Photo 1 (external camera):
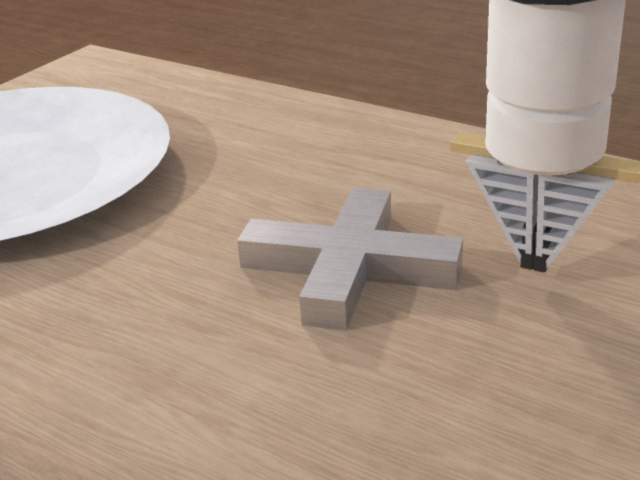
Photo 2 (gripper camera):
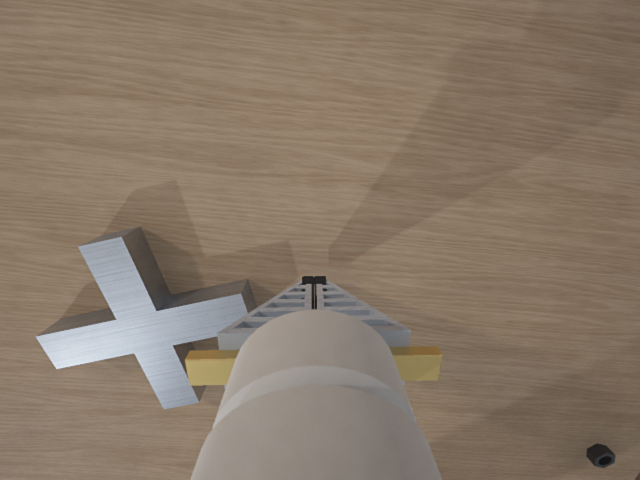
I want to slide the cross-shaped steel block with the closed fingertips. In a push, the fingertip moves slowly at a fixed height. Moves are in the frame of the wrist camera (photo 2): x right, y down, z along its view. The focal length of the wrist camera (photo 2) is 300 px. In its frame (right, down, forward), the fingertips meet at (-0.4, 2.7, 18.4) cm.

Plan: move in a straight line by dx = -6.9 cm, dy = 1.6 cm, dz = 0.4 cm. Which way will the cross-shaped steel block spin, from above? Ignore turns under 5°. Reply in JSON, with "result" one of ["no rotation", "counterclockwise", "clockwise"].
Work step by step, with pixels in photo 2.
The push goes from (314, 284) to (204, 309).
In photo 2, it goes mostly left.
The center of mass is at (153, 323).
The push's line passes through the center of mass.
Pushing left, through the center of mass, slides it with almost no turn.
Answer: {"result": "no rotation"}

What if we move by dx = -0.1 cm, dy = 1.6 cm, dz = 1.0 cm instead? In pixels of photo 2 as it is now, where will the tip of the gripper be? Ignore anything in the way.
(312, 308)

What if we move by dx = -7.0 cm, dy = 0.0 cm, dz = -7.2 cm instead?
(121, 313)
